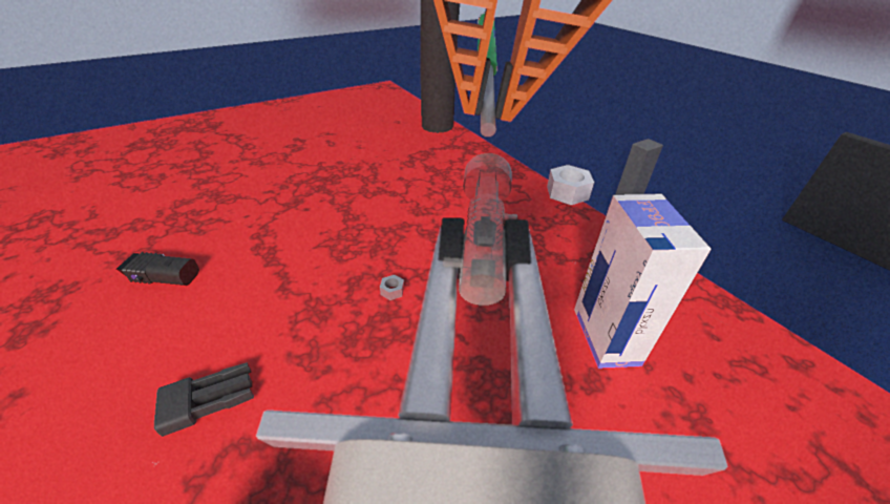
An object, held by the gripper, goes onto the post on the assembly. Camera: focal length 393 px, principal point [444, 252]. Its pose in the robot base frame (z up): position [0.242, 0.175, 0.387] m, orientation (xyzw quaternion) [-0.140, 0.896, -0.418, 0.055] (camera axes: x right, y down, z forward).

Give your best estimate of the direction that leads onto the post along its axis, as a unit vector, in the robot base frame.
[0.23, -0.97, 0.11]

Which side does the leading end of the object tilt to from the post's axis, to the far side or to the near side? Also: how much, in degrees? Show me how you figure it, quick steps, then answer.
If it were straight, the object would be seen about 35° from end-on
It's seen about 32° from end-on
Its tail end leans 35 - 32 = 3° to the near side, so its leading end points to the far side
Answer: far side, 3°

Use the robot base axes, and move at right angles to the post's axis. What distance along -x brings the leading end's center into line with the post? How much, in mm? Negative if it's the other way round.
0.0

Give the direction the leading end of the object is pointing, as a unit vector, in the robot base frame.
[0.19, -0.98, 0.07]

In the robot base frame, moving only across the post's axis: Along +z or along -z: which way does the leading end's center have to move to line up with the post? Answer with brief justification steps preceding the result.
Move right ≈ 0.3 mm, along [-0.97, -0.22, 0.10]
Move to the far side ≈ -4.3 mm, along [-0.07, -0.13, -0.99]
z: 0.3 × 0.1 + -4.3 × -0.99 = 4.3 mm
Answer: +z

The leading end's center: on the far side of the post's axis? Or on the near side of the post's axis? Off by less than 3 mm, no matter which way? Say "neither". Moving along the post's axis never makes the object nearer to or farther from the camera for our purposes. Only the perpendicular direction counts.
far side

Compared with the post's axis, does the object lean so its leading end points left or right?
right
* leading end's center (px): [487, 173]
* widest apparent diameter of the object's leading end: 47 px
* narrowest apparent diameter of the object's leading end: 40 px
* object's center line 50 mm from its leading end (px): [482, 274]
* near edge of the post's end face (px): [488, 122]
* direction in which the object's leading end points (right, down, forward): [0.11, -0.69, 0.72]
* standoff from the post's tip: 23.5 mm
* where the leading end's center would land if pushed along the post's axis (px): [487, 139]
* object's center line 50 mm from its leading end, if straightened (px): [489, 279]
